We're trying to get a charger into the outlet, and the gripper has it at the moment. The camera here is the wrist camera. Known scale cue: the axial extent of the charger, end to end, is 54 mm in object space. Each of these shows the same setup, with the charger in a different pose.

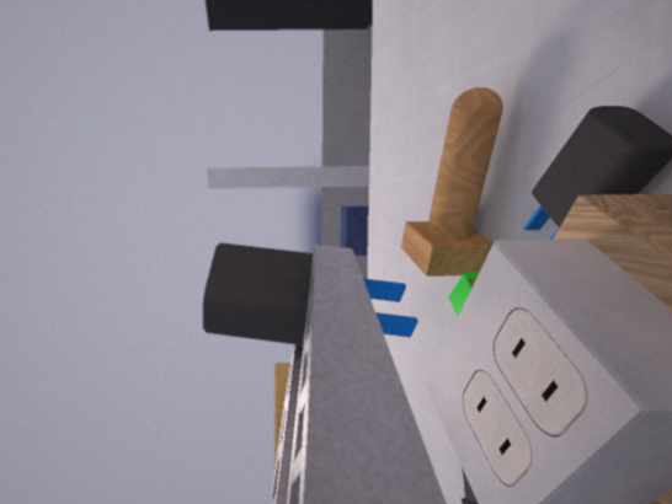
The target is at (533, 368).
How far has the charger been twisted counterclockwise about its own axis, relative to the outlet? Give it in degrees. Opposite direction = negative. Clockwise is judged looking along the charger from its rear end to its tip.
0
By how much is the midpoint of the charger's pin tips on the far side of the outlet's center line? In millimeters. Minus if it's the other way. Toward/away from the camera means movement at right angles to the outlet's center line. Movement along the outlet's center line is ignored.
1.0
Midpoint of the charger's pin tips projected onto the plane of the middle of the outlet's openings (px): (517, 307)

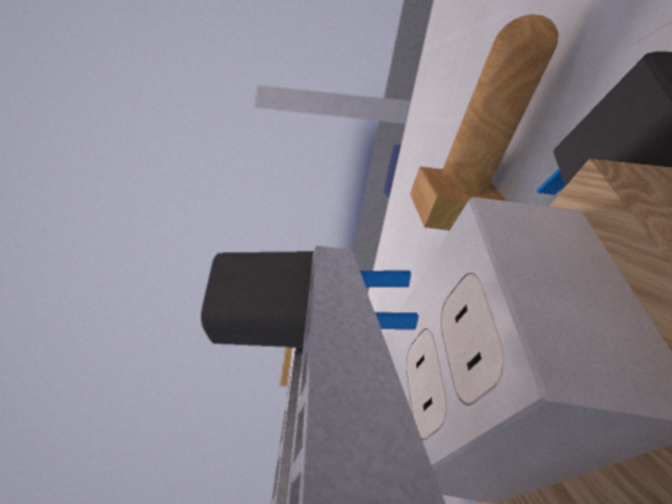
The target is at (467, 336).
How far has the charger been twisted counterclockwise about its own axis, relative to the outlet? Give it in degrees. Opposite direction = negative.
-3
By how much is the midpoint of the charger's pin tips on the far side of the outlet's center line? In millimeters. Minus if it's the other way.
4.5
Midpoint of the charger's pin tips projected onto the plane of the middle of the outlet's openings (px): (459, 306)

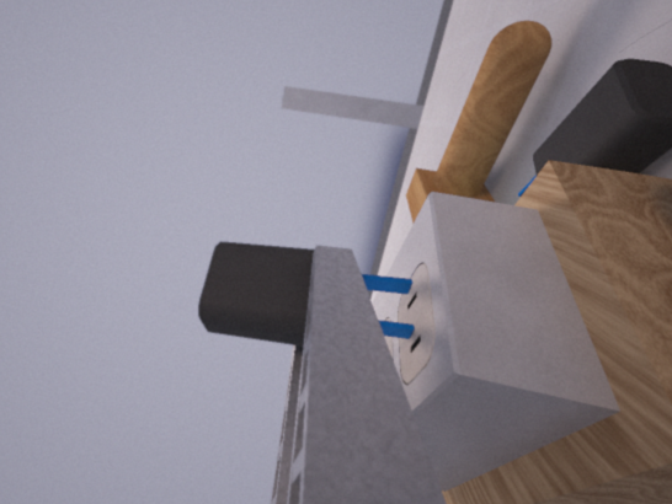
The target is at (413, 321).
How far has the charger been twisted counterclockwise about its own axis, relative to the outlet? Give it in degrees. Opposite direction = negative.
-9
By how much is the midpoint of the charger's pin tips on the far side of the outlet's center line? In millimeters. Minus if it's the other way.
0.6
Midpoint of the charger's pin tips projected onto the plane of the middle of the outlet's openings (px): (414, 309)

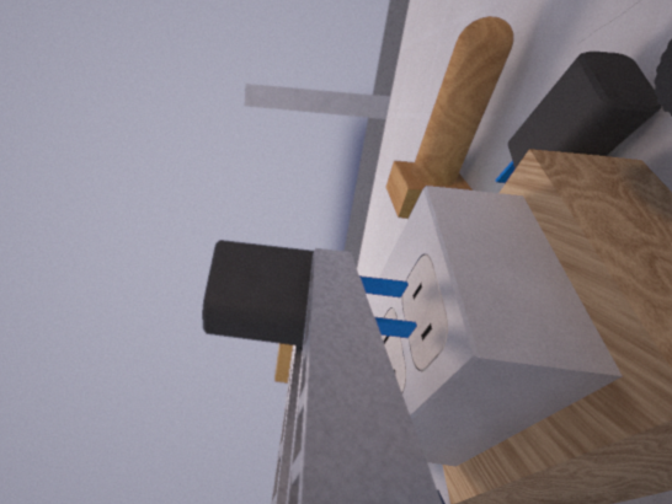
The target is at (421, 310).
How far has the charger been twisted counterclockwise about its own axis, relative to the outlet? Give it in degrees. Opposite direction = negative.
0
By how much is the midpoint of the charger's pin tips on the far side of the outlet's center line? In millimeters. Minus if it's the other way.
0.0
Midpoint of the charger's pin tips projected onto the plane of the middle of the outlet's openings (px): (421, 310)

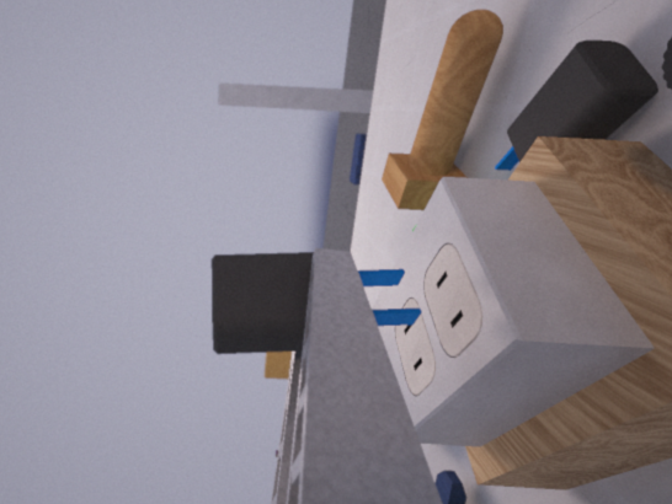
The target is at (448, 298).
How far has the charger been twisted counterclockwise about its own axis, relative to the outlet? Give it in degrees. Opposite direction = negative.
0
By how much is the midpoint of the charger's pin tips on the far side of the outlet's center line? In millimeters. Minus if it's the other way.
-0.1
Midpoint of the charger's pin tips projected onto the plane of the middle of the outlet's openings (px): (449, 298)

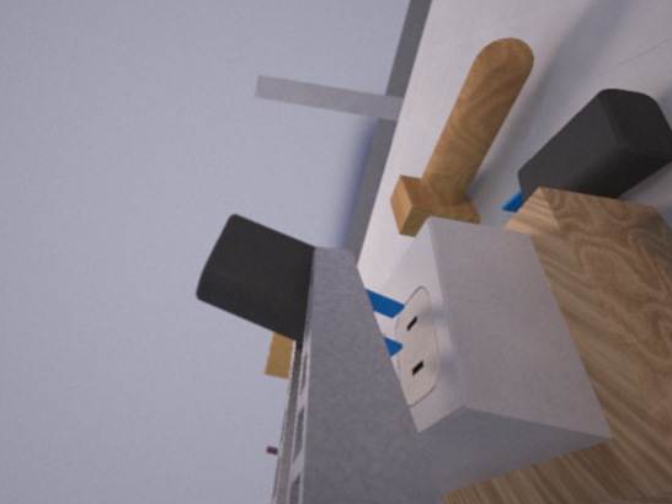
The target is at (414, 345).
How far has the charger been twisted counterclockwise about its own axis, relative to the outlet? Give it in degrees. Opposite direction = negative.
1
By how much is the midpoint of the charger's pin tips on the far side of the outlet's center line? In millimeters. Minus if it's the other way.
1.8
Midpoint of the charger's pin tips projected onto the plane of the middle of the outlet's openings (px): (413, 334)

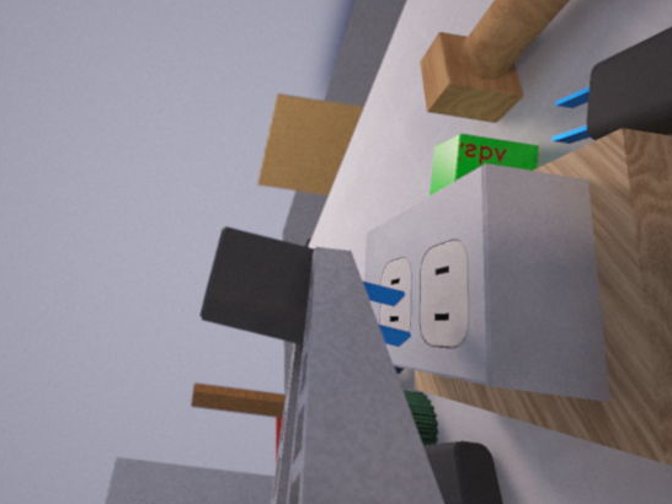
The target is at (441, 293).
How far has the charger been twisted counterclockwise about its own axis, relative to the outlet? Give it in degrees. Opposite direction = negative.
27
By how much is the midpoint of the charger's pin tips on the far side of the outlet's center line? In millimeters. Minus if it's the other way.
1.8
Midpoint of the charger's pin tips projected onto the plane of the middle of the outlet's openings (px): (435, 323)

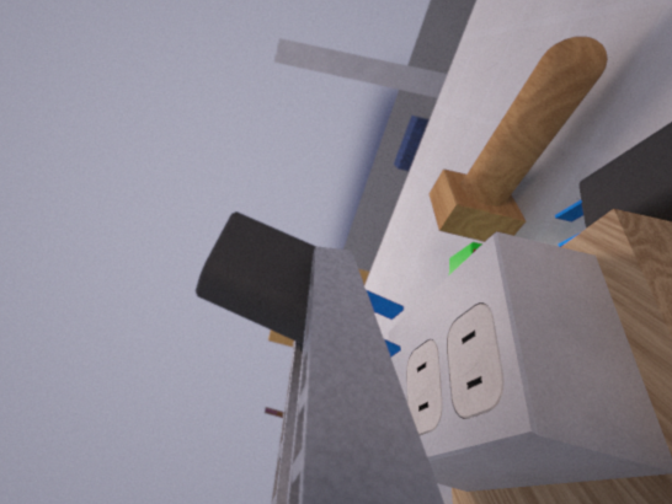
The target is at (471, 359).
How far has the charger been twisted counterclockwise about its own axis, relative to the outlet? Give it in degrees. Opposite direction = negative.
5
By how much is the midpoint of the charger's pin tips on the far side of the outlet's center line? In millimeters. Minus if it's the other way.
-1.5
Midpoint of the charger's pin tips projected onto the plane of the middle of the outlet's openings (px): (475, 353)
